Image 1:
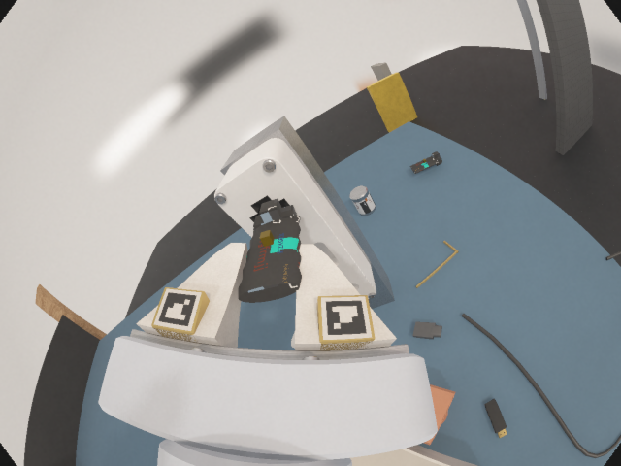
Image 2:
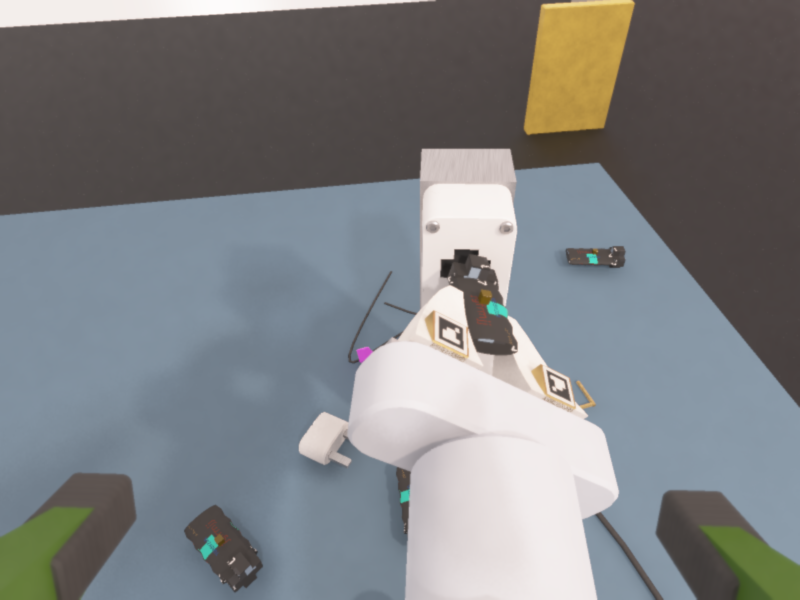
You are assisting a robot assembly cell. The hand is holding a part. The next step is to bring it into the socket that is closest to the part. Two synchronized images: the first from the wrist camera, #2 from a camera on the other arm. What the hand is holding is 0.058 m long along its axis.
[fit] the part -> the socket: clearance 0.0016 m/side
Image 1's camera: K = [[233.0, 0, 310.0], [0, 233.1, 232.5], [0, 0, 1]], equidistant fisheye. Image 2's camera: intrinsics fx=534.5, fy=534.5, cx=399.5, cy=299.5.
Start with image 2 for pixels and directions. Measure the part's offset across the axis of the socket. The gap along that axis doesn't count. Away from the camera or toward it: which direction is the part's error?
Away from the camera.
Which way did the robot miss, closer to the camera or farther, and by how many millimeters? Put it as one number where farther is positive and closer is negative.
+1.3 mm
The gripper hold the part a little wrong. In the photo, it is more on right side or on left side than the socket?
Right side
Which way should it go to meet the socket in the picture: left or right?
Left
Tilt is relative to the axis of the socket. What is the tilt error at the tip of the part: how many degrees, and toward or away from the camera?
5° away from the camera
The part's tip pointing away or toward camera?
away
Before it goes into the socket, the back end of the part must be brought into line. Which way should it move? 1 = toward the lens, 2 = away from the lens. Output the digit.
2
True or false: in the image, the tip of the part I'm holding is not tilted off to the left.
False
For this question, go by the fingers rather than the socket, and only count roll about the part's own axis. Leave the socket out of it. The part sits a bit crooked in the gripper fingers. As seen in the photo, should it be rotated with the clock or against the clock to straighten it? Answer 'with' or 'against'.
with
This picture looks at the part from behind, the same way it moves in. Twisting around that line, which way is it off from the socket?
Clockwise.
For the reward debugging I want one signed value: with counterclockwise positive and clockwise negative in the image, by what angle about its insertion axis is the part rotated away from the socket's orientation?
-15°
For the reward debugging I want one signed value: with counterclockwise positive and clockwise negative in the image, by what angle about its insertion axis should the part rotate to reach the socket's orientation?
15°
